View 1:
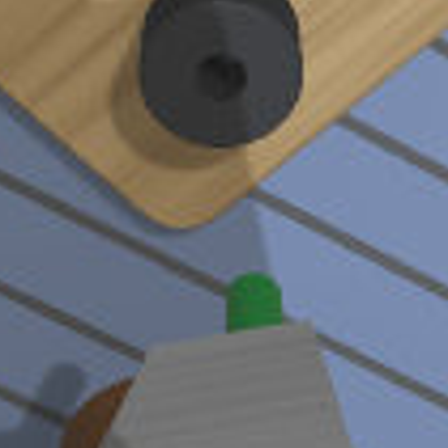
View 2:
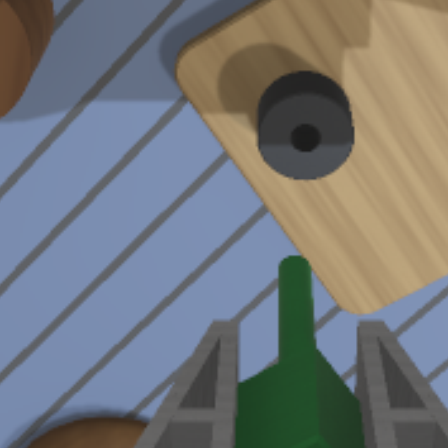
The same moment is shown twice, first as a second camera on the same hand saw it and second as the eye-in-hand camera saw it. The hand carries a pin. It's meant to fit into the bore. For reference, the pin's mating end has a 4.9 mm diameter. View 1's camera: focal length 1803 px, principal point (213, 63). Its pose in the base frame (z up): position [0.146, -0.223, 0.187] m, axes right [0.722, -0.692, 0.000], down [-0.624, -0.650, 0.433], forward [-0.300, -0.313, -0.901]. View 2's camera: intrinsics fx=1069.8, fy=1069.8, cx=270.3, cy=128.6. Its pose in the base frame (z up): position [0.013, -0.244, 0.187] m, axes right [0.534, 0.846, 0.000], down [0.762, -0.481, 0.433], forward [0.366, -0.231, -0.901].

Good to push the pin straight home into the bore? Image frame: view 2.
Not yet. Move the pin 3 mm right and 2 mm closer to the camera. Then push it straight in.
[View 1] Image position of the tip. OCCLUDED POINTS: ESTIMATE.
(253, 293)
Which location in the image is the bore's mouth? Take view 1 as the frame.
(221, 77)
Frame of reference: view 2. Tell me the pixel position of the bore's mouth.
(305, 138)
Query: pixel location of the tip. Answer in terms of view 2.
(294, 267)
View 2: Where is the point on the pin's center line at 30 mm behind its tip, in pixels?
(299, 402)
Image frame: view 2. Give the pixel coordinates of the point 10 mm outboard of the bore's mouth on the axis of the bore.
(307, 163)
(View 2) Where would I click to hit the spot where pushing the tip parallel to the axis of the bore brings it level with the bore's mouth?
(290, 149)
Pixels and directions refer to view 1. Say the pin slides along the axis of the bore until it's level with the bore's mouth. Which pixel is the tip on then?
(246, 96)
